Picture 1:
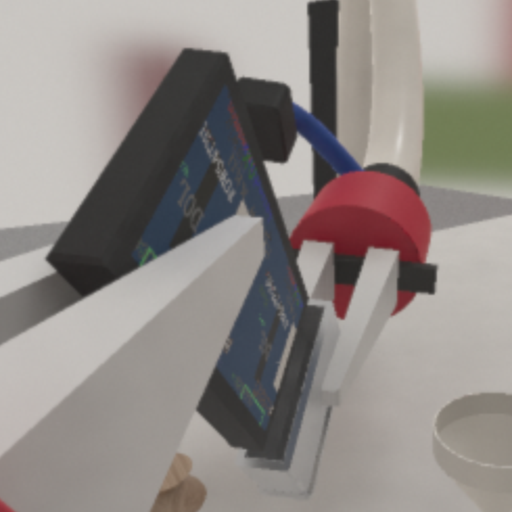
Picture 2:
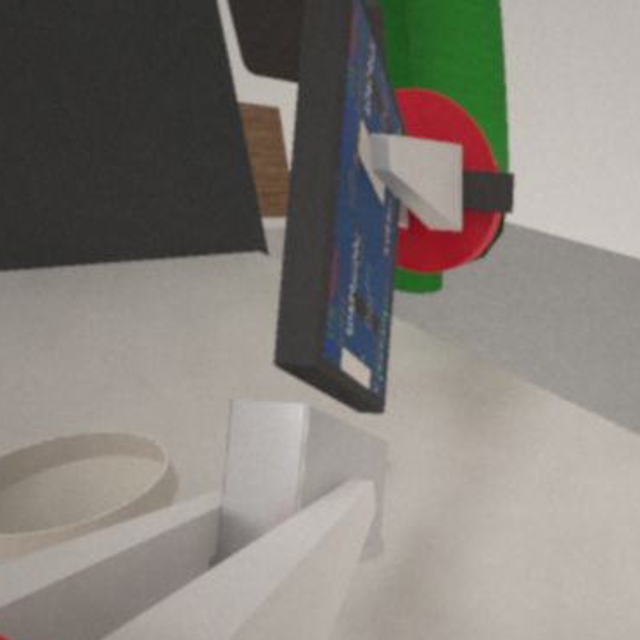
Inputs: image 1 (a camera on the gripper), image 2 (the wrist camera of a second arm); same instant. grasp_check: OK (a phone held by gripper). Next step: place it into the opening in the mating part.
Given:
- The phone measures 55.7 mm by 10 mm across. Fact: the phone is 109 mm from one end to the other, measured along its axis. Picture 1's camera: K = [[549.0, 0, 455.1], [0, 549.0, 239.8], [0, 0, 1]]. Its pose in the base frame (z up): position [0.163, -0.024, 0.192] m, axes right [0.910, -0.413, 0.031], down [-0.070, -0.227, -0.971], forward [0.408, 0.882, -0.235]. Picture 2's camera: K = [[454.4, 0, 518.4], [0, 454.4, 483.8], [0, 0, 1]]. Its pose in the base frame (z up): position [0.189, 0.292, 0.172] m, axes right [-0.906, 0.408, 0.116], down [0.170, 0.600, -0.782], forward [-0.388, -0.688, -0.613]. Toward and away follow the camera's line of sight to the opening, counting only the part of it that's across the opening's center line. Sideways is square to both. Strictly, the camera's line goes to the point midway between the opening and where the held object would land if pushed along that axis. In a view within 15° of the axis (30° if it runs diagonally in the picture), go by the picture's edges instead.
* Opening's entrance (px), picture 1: (288, 375)
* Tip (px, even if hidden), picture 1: (274, 367)
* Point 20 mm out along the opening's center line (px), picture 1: (276, 352)
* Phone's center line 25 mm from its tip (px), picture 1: (257, 335)
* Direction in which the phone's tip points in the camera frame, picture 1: [-0.05, 0.58, 0.81]
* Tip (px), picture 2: (340, 395)
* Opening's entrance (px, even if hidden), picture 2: (327, 425)
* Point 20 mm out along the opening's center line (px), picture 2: (332, 360)
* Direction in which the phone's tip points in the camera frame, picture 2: [-0.06, 1.00, -0.04]
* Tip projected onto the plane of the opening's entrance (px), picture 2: (337, 427)
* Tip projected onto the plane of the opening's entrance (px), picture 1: (280, 378)
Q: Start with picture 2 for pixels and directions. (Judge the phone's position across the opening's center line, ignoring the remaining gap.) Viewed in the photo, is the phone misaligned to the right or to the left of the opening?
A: Right
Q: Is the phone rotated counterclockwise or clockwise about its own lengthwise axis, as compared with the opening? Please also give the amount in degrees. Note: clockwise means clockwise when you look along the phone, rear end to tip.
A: 0°
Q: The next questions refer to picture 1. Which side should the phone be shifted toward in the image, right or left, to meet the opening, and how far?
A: Right, 2.7 mm
